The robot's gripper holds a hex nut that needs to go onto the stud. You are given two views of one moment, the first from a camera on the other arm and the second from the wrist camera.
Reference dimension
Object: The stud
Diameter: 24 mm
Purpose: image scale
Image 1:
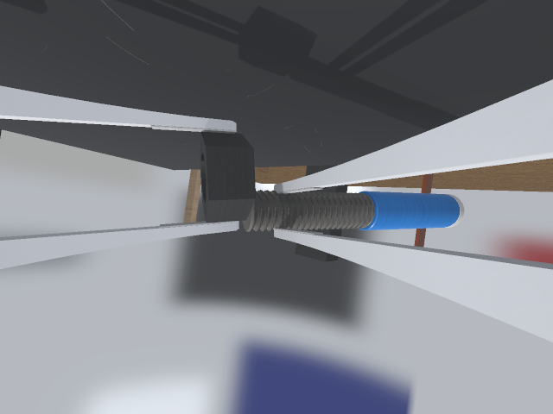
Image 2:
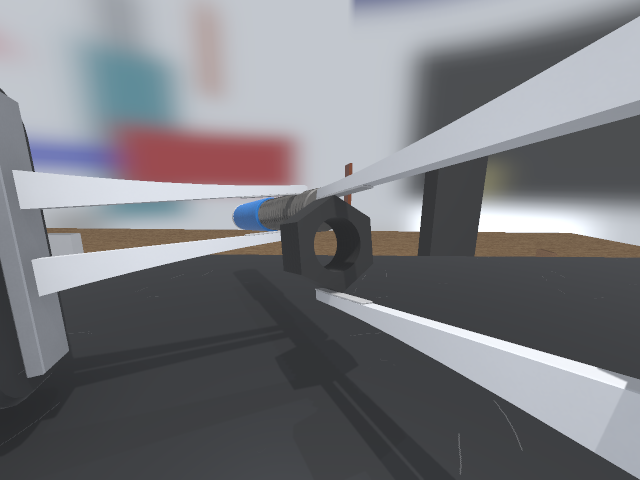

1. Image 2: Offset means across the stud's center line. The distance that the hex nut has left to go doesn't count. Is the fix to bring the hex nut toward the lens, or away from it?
Away from the lens, 5.5 mm.
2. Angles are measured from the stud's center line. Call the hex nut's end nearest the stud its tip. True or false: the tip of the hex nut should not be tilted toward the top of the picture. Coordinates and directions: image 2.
False
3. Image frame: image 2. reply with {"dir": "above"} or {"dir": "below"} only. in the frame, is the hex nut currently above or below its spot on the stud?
{"dir": "below"}
